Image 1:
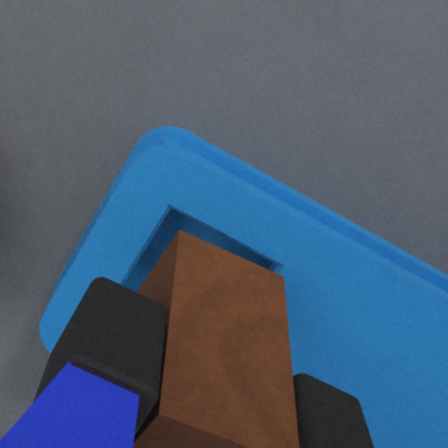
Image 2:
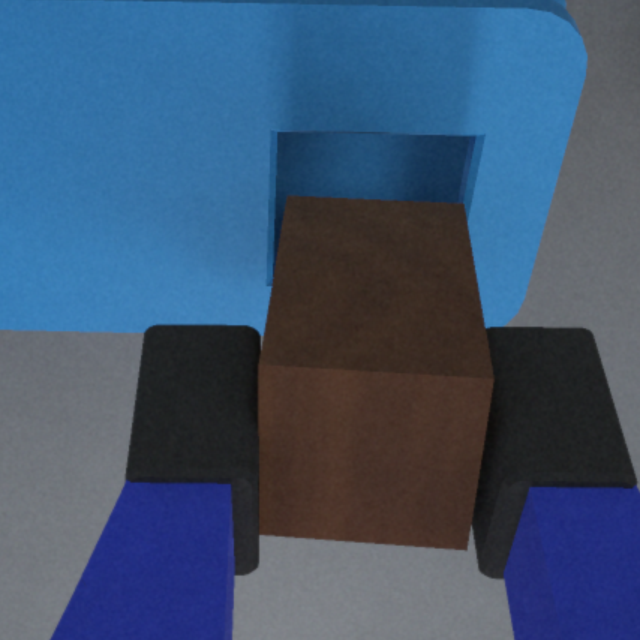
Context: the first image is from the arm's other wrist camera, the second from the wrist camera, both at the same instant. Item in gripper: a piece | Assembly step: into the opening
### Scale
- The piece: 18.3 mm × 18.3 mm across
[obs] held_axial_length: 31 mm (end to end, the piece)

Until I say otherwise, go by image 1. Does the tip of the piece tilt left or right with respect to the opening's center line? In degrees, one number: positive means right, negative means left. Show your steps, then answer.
Tip at x=203, y=291
20 mm back along its center line: x=197, y=399
If it were straight, that would be at x=203, y=373
The difference has a component of 5.4 px left
At about 7.61 px/mm, that's 5.4 / 7.61 = 0.7 mm
Its back end leans asin(0.7 / 20) = 2° that way, so its tip points right
=> 2

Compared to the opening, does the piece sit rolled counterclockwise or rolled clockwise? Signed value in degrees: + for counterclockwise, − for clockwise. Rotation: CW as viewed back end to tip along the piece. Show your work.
Across its tip, its midline runs from x=152, y=268 to x=253, y=312
Matched to the opening, that would run from x=152, y=268 to x=252, y=313
So it's rolled about 1° counterclockwise
=> 1

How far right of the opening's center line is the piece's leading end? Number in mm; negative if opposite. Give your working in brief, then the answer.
Tip at x=203, y=291, opening at x=194, y=286
Gap along the axis ≈ 6.3 mm
Pushed straight in, it lands at x=203, y=271
Its miss has a component of 9.4 px right
Scale that way ≈ 5.93 px/mm
Offset = 9.4 / 5.93 = 1.6 mm
=> 1.6

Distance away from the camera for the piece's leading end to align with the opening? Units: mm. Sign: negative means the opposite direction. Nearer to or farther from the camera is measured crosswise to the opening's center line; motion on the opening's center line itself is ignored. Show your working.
Image 1: tip at x=203, y=291, opening at x=194, y=286
Image 2: tip at x=369, y=275, opening at x=368, y=215
Let g be the gap along the axis, d the offset away from image 1's camera, and s the offset to the right in image 1
s ≈ 1.6 mm
In image 1 it looks 0.7 mm out along the axis: 0.52 g + 0.86 d - 0.01 s = 0.7
In image 2 it looks 6.5 mm out along the axis: 0.64 g - 0.72 d + 0.26 s = 6.5
Solving: g = 6.2 mm, d = -2.9 mm
=> 2.9

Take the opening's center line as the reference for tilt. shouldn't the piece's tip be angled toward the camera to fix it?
no

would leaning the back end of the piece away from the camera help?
no
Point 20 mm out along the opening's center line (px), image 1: x=192, y=360
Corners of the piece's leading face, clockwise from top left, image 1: x=179, y=229, x=283, y=276, x=225, y=344, x=127, y=304
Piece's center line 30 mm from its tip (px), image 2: x=368, y=452
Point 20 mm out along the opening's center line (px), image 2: x=380, y=346
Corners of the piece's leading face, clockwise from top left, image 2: x=287, y=195, x=464, y=203, x=445, y=350, x=283, y=341
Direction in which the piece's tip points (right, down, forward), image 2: [0.10, -0.53, 0.84]
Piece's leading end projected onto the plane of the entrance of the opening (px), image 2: x=366, y=238

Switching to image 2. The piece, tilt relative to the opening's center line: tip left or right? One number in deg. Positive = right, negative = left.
3

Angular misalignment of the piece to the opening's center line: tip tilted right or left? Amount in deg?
Right, 3°
